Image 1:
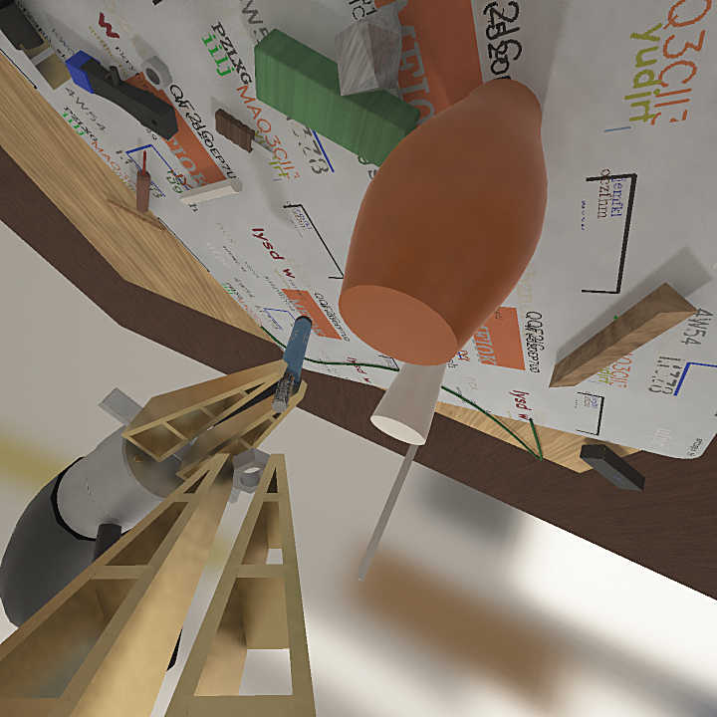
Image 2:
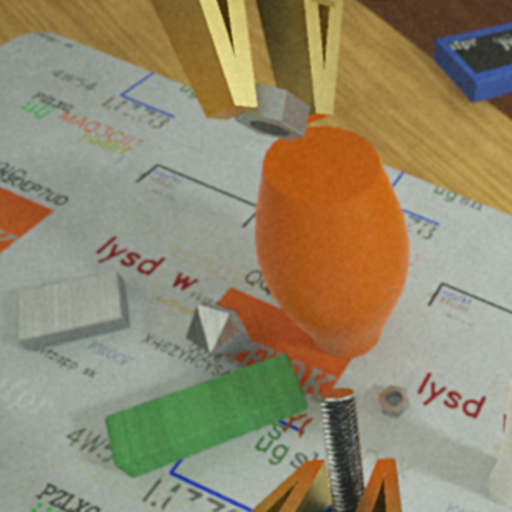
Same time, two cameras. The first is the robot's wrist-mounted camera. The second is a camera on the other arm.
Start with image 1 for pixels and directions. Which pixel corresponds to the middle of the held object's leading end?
x=250, y=463

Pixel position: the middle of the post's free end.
x=279, y=406

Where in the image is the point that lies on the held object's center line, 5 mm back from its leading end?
x=252, y=473

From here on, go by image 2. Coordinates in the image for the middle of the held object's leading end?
x=269, y=128

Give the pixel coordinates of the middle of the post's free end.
x=337, y=393

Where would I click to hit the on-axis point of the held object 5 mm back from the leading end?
x=273, y=106

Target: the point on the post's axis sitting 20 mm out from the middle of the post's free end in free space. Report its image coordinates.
x=327, y=306

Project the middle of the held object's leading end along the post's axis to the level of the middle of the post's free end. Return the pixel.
x=301, y=380

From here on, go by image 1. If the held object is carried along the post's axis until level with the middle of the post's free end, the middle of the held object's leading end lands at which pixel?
x=278, y=380

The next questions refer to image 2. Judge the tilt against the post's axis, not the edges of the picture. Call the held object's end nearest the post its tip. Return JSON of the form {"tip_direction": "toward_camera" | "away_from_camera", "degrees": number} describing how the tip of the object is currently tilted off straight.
{"tip_direction": "toward_camera", "degrees": 10}

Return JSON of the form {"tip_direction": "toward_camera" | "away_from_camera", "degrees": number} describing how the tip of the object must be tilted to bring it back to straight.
{"tip_direction": "away_from_camera", "degrees": 10}

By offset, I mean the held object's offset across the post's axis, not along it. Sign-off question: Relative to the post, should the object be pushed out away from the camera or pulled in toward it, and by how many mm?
In toward the camera, 13.6 mm

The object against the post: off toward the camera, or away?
away

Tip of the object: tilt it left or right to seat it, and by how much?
Right by 16°

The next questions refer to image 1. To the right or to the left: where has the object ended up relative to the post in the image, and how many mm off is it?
To the left, 4.0 mm

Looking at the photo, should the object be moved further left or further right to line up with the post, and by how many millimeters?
Further right, 4.0 mm

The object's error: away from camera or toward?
Toward the camera.
